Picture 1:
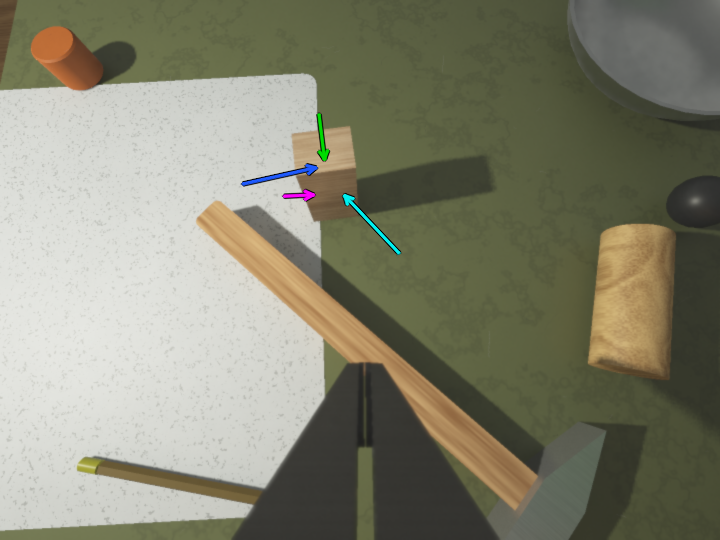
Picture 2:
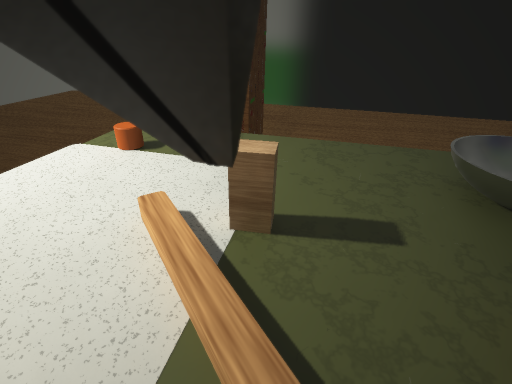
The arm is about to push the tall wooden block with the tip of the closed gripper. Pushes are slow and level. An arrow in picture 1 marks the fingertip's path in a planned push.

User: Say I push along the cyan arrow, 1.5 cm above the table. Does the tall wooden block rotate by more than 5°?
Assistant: Yes
